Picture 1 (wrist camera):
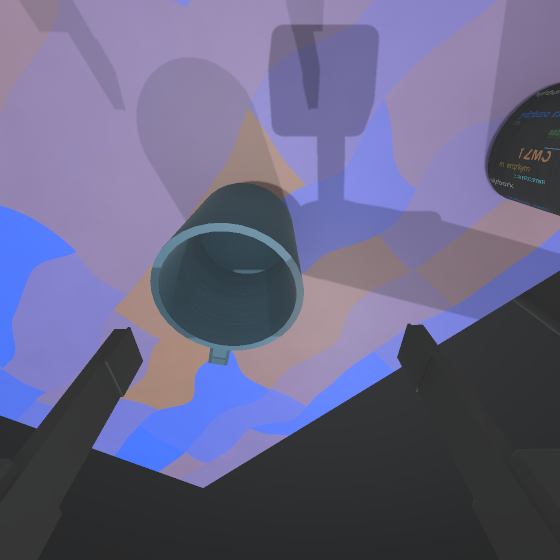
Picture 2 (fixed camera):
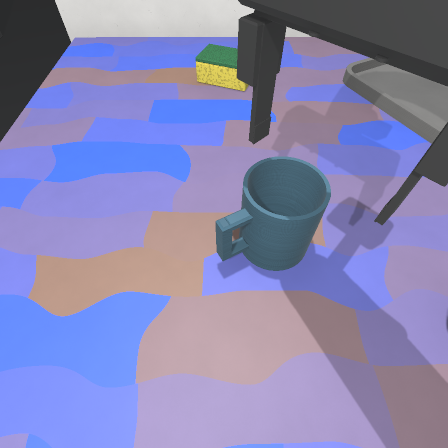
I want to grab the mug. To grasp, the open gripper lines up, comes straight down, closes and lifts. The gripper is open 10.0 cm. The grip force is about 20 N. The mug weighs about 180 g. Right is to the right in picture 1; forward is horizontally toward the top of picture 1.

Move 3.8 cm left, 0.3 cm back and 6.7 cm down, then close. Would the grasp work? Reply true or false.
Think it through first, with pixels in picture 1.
Open fingertips: (124, 267) and (292, 265)
Their height above the table: 4.4 cm
Way in: a finger hits the mug at (296, 316).
Answer: false
